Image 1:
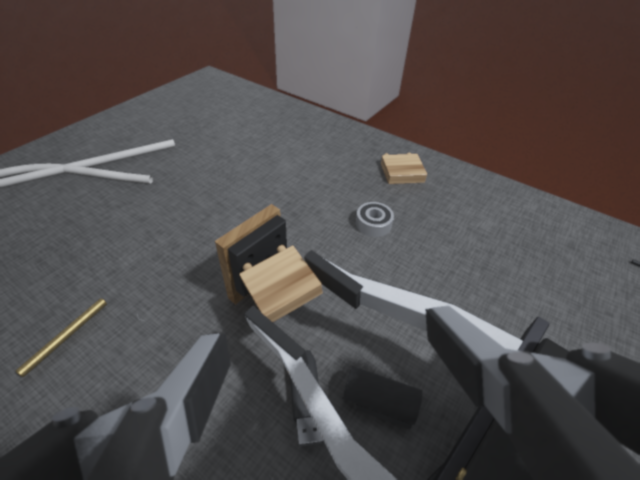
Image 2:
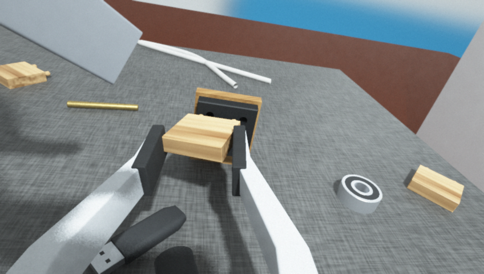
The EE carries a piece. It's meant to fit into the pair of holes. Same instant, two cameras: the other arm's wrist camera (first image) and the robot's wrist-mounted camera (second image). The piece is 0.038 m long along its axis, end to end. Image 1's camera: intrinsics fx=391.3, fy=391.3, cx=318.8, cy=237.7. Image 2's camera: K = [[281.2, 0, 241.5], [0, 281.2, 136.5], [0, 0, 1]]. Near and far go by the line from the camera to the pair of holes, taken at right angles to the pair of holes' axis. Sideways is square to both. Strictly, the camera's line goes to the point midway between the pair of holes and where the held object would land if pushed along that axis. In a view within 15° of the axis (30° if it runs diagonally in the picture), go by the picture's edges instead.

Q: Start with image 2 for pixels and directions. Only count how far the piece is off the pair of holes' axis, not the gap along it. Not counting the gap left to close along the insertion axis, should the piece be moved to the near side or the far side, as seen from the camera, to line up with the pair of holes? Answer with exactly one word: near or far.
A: far
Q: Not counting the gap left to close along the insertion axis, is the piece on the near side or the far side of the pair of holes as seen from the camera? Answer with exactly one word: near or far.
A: near
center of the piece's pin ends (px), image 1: (263, 256)
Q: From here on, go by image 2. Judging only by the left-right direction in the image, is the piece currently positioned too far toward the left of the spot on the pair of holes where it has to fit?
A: Yes
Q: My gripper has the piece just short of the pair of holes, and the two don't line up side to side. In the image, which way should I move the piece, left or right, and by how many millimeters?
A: Right, 5 mm
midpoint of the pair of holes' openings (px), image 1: (264, 247)
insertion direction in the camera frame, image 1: [-0.75, -0.49, 0.45]
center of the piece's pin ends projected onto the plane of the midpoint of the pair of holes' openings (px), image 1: (257, 251)
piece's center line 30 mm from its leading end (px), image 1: (287, 293)
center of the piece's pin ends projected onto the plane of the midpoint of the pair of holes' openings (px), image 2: (218, 115)
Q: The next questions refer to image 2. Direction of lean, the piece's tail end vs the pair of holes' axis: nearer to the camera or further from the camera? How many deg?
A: nearer, 1°
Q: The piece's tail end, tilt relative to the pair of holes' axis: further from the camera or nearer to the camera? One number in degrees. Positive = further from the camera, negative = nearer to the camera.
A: -1
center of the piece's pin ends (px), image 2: (217, 119)
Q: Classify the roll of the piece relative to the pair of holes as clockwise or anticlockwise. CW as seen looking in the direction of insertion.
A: anticlockwise
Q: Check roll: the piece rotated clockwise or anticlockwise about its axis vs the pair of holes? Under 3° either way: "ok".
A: anticlockwise
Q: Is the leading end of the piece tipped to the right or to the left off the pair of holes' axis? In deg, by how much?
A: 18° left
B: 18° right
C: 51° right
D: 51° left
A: B
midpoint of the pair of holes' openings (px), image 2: (226, 118)
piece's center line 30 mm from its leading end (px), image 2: (197, 142)
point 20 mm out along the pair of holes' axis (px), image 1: (288, 265)
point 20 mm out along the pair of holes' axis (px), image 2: (225, 134)
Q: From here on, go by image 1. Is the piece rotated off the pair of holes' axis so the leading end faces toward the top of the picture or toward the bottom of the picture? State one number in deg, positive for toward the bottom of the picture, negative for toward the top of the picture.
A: -15
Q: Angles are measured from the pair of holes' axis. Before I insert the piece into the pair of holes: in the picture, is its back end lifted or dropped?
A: Dropped
